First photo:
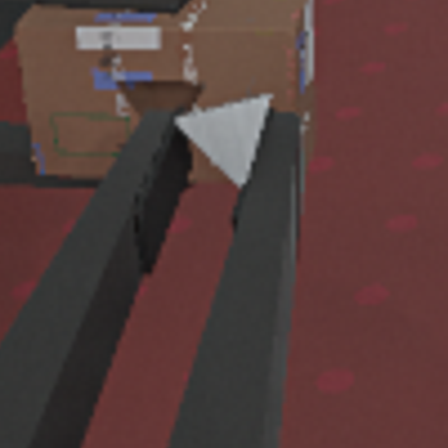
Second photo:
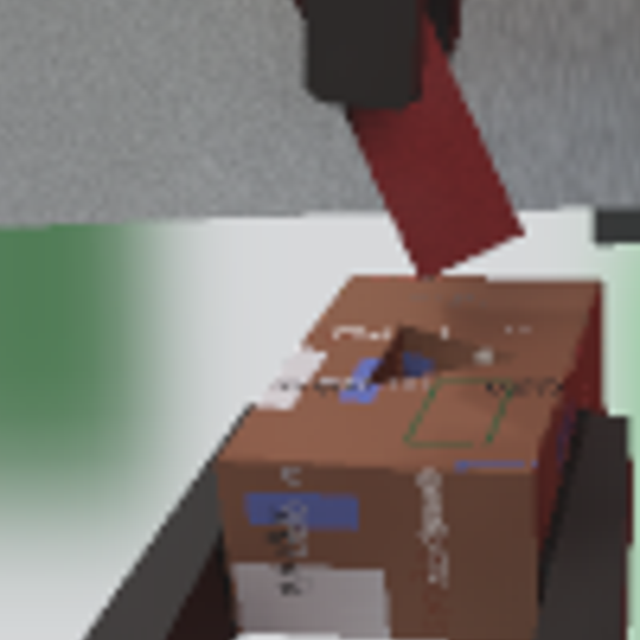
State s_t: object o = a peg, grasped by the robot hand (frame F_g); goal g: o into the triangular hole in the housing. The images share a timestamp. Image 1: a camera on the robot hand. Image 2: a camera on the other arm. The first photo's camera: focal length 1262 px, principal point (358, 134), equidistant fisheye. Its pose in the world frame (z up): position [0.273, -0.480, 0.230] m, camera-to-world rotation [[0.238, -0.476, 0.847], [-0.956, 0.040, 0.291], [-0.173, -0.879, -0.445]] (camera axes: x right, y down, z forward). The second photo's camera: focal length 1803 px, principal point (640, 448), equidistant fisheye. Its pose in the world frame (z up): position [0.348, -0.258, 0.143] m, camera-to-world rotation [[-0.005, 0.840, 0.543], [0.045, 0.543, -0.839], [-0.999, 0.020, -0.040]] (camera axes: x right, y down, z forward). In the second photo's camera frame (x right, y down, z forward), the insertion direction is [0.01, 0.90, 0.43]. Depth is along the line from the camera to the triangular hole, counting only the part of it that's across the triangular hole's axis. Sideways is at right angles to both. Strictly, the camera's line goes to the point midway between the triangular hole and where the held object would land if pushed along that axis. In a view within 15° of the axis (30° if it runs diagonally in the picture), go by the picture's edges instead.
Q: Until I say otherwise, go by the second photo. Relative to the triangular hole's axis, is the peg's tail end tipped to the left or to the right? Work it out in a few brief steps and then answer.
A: Tip at (458, 264)
10 mm back along its center line: (414, 167)
If it were straight, that would be at (453, 161)
The difference has a component of 39.4 px to the left
At about 10.88 px/mm, that's 39.4 / 10.88 = 3.6 mm
Its tail end leans asin(3.6 / 10) = 21° that way, so its tip points to the right
=> Left
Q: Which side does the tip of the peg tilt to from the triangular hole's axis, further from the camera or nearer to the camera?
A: Nearer
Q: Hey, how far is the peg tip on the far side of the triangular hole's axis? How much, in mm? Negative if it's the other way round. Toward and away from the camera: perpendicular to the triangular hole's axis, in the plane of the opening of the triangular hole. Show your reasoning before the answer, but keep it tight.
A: The second photo: tip at (458, 264), triangular hole at (429, 355)
The first photo: tip at (222, 127), triangular hole at (162, 106)
Let g be the gap along the axis, d the offset away from the second photo's camera, and s the offset to the right in the second photo
s ≈ 3.1 mm
In the second photo it looks 8.2 mm out along the axis: 0.93 g + 0.38 d = 8.2
In the first photo it looks -1.6 mm out along the axis: 0.5 g - 0.6 d + 0.62 s = -1.6
Solving: g = 4.8 mm, d = 9.9 mm
=> 9.9
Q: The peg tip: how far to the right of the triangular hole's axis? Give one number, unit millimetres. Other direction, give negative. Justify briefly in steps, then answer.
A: Tip at (458, 264), triangular hole at (429, 355)
Gap along the axis ≈ 4.9 mm
Pushed straight in, it lands at (460, 313)
Its miss has a component of 33.5 px to the right
Scale that way ≈ 10.95 px/mm
Offset = 33.5 / 10.95 = 3.1 mm
=> 3.1
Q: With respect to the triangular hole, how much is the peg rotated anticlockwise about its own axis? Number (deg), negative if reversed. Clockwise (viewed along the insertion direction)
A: 12
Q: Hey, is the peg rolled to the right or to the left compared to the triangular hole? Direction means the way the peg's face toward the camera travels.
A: Right
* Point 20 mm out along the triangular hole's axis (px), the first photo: (126, 170)
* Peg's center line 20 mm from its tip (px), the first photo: (225, 131)
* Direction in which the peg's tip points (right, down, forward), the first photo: [-0.13, -0.03, 0.99]
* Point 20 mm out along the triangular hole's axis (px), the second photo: (417, 137)
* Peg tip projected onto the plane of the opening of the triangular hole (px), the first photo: (229, 113)
